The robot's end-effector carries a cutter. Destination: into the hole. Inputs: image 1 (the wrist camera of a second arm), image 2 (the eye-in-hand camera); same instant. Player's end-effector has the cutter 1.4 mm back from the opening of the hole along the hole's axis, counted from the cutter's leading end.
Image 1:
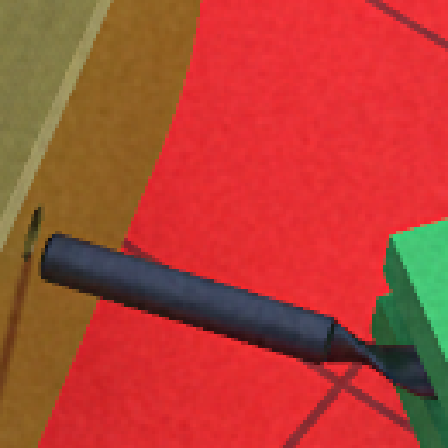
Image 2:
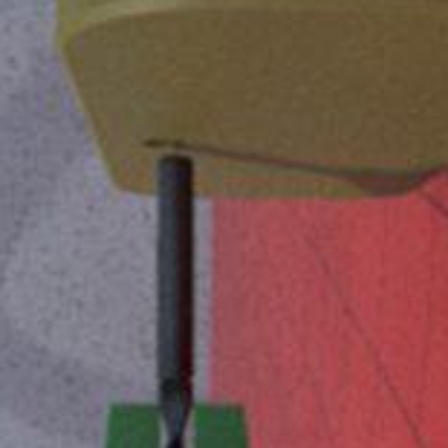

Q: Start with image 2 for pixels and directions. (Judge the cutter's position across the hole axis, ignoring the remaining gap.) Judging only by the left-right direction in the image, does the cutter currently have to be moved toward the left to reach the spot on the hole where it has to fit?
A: Yes
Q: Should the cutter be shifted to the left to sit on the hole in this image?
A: Yes
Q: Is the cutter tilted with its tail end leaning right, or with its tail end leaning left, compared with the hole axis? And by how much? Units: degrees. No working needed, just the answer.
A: 0 deg
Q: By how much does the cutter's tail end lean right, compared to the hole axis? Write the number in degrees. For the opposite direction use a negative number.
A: 0
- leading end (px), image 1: (45, 255)
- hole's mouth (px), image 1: (33, 233)
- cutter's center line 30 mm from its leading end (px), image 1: (390, 360)
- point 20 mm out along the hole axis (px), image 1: (262, 302)
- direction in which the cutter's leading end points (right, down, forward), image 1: [-0.95, -0.31, 0.11]
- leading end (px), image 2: (175, 157)
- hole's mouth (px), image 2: (164, 143)
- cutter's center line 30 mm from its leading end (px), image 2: (175, 426)
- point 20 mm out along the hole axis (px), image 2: (163, 323)
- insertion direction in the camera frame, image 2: [0.00, -1.00, -0.04]
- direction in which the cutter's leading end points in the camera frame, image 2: [0.00, -1.00, -0.04]
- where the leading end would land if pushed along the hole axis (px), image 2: (175, 145)
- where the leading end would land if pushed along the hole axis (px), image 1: (29, 250)
